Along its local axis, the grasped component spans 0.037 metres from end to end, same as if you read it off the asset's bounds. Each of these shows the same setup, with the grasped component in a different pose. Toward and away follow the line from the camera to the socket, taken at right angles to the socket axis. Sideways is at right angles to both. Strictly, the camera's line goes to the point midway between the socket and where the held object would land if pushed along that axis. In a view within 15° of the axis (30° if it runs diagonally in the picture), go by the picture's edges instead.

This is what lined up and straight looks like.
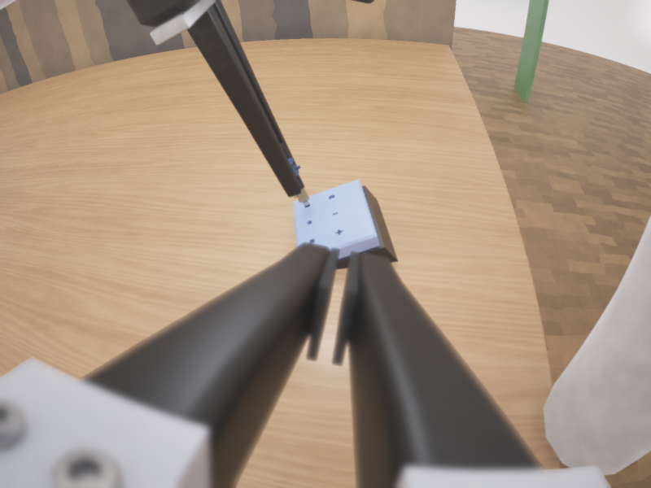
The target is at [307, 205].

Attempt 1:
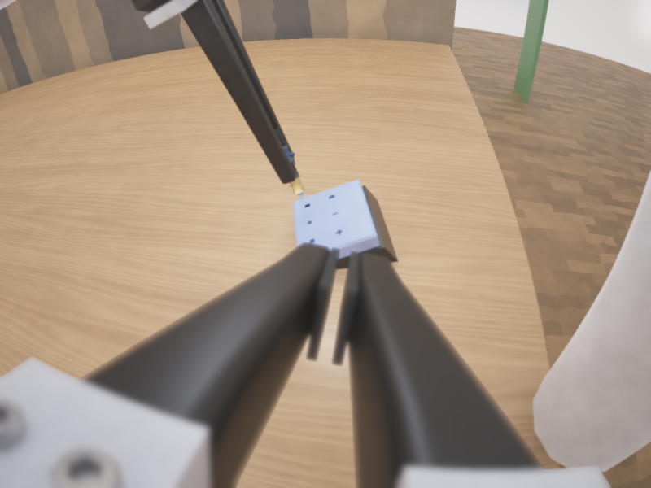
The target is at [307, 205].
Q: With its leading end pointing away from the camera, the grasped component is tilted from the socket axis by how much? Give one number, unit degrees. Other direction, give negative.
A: -17.0

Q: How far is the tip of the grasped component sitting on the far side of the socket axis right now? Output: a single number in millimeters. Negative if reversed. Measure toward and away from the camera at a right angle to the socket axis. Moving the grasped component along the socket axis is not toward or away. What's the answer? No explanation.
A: -1.1

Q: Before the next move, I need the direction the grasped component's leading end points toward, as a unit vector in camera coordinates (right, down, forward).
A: [0.37, 0.80, 0.48]

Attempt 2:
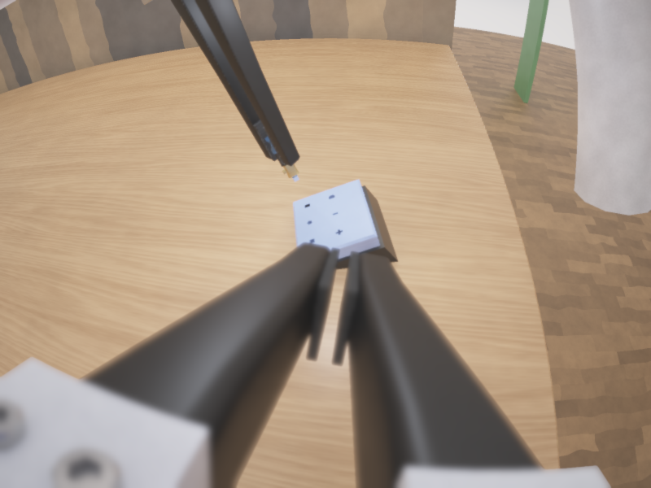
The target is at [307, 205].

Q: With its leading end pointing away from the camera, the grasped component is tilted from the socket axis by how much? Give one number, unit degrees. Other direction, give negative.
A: -0.3

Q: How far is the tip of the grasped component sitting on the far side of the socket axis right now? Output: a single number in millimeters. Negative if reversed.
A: 5.6

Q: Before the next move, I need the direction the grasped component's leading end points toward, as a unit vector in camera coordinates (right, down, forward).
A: [0.34, 0.62, 0.71]

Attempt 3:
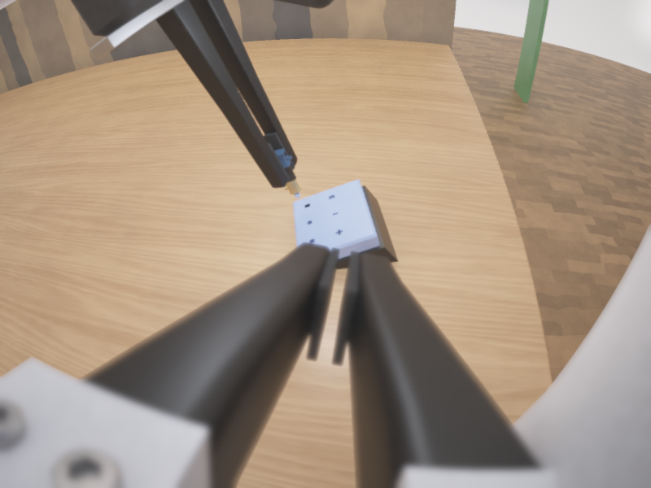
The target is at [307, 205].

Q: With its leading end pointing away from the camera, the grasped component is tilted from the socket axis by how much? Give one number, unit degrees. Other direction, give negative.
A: -1.2

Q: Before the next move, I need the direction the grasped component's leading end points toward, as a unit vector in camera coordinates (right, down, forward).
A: [0.31, 0.64, 0.70]

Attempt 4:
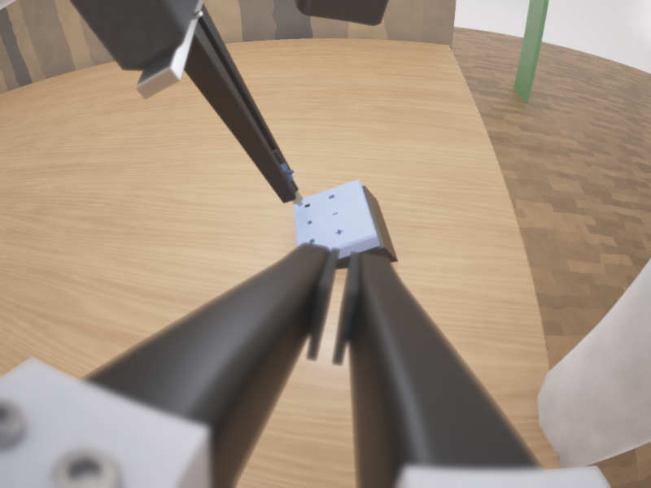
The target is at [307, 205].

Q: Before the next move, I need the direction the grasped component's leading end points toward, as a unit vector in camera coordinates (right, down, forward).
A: [0.30, 0.49, 0.82]

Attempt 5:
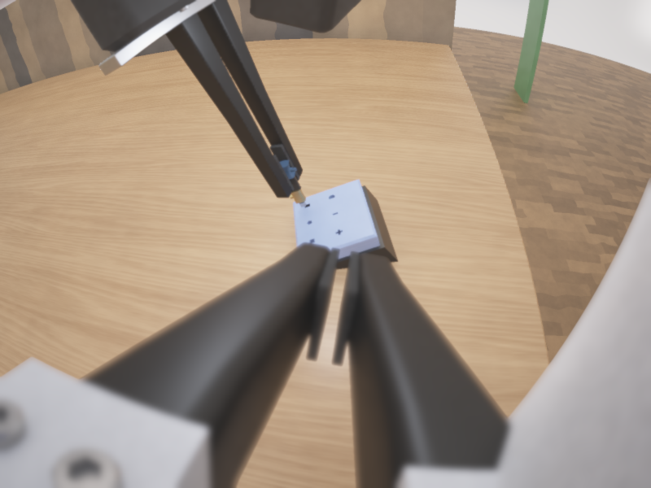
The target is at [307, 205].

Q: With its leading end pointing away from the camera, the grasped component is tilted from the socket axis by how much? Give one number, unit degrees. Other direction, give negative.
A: -0.6

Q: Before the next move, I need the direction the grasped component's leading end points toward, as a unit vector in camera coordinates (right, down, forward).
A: [0.34, 0.62, 0.71]

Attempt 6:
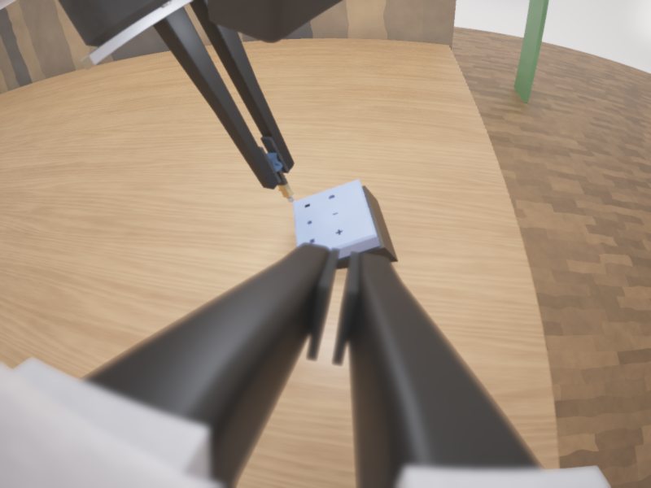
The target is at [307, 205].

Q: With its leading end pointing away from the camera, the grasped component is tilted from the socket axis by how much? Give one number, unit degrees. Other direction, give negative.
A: -6.9

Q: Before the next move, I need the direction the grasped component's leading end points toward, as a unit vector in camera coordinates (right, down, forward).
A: [0.34, 0.70, 0.62]
